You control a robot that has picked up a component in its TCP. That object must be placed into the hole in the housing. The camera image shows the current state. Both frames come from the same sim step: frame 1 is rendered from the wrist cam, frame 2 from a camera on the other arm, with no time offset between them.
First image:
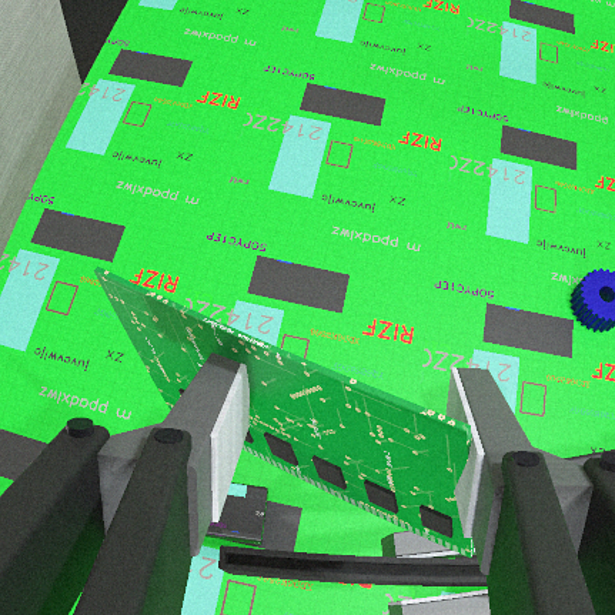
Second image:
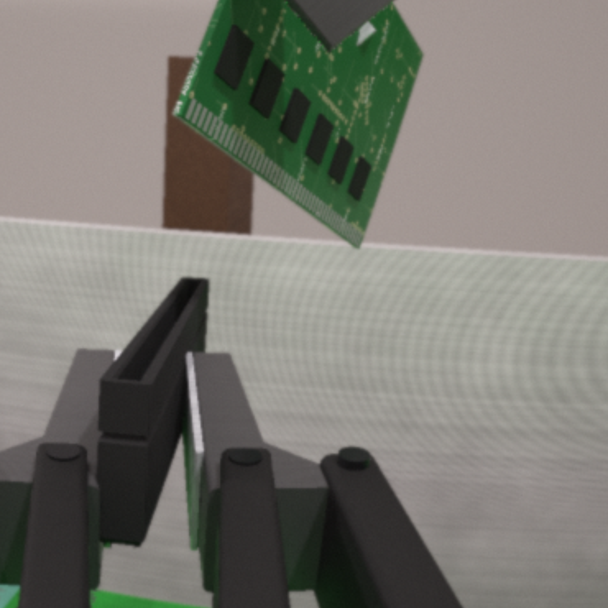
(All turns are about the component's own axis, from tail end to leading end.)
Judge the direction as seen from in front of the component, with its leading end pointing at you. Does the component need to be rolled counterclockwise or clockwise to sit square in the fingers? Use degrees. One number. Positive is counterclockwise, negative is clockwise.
-29.0
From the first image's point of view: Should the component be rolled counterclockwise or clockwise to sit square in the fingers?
Counterclockwise
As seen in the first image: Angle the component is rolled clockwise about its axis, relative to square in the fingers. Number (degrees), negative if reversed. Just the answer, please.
29.0
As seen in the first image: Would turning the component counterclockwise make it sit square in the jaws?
Yes
